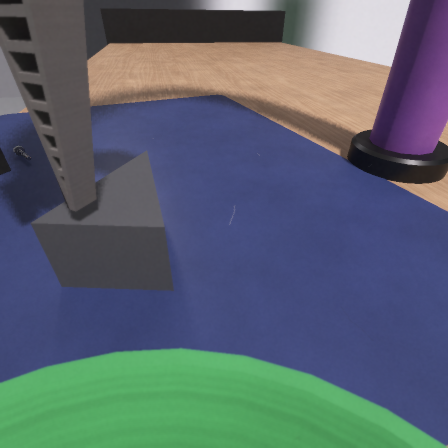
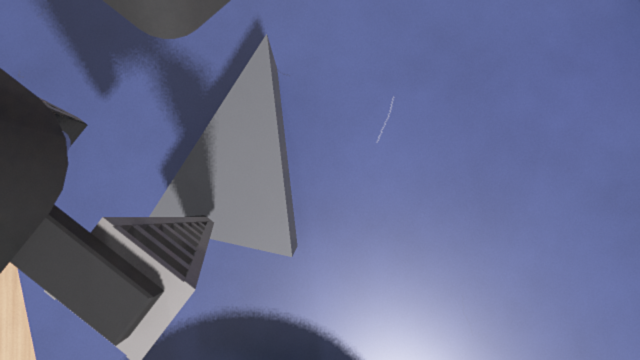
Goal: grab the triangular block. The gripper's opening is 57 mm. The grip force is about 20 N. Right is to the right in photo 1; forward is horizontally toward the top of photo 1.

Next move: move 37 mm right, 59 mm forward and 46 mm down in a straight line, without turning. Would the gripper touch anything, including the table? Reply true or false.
true
